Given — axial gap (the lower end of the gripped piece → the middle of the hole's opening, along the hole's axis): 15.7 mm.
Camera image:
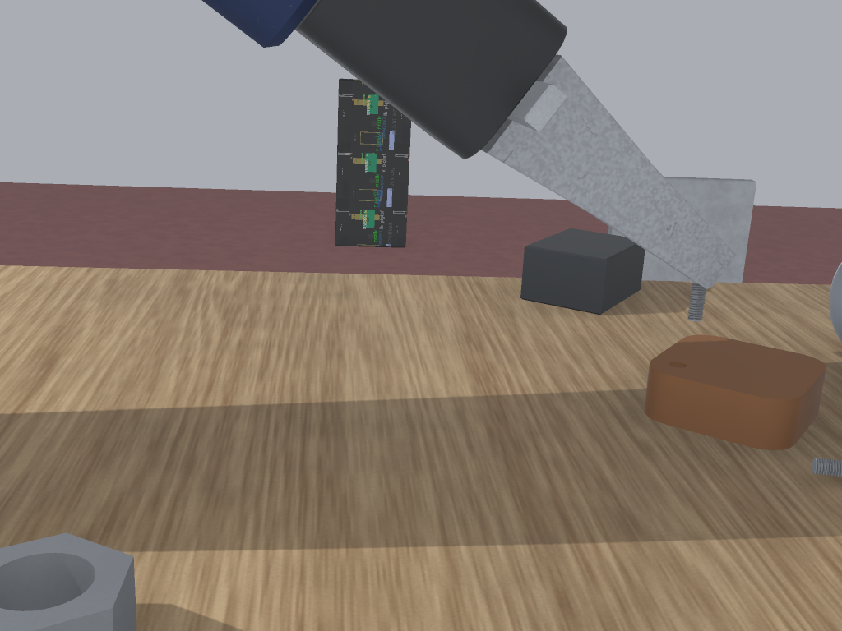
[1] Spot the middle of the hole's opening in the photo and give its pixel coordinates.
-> [677, 364]

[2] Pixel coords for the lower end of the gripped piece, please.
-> [694, 320]

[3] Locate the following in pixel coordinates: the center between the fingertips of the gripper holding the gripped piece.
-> [713, 268]

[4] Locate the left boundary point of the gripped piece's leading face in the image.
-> [687, 319]

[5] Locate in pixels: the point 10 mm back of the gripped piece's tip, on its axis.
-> [698, 290]

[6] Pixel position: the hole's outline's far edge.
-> [678, 362]

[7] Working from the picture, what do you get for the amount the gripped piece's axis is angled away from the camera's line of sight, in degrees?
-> 80°

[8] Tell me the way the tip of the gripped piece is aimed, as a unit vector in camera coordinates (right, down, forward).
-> [-0.07, 0.98, 0.19]

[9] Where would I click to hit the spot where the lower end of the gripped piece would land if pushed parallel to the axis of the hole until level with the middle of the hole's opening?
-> [688, 364]

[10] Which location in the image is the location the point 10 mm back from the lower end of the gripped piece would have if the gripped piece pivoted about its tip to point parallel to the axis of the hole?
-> [698, 291]

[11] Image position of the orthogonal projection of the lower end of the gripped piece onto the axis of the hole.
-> [683, 320]

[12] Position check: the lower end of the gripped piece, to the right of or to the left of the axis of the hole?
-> Right

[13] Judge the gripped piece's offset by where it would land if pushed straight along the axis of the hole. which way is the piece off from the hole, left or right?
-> right

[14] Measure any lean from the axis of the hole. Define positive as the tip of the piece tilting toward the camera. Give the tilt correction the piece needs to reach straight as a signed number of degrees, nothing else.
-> -6
